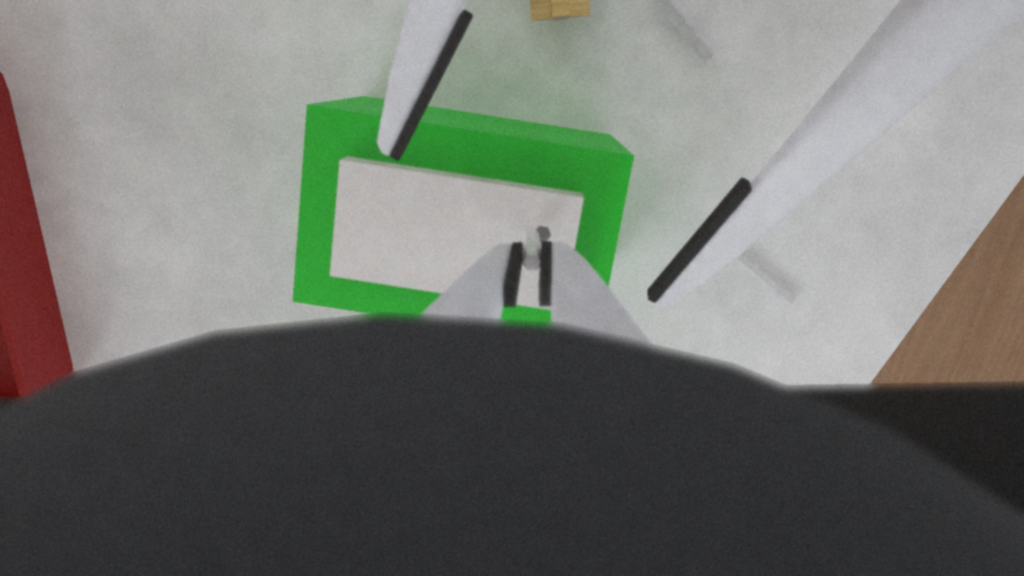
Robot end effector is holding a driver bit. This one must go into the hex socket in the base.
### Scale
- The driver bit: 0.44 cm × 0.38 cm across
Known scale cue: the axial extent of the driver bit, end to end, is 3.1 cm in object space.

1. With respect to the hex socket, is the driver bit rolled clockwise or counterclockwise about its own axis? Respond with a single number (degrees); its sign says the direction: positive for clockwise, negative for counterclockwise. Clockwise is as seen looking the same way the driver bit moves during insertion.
-11
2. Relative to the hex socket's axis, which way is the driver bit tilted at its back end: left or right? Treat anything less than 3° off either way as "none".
none
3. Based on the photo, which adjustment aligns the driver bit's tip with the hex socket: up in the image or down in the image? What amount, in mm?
down, 0.8 mm
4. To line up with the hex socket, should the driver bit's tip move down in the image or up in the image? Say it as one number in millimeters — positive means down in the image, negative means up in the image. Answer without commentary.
0.8
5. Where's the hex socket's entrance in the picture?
[542, 234]
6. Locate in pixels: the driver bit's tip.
[530, 233]
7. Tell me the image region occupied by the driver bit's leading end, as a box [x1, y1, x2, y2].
[522, 226, 538, 240]
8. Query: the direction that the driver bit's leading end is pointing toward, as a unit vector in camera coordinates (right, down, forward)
[0.01, -0.26, 0.97]
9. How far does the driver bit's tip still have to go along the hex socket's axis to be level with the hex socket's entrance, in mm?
Can't tell exactly when looking along the axis: probably 0 to 8 mm. A side view would settle it.
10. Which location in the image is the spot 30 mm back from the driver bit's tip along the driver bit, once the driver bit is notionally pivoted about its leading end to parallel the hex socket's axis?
[529, 262]
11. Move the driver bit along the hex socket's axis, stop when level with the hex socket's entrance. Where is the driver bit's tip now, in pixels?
[530, 231]
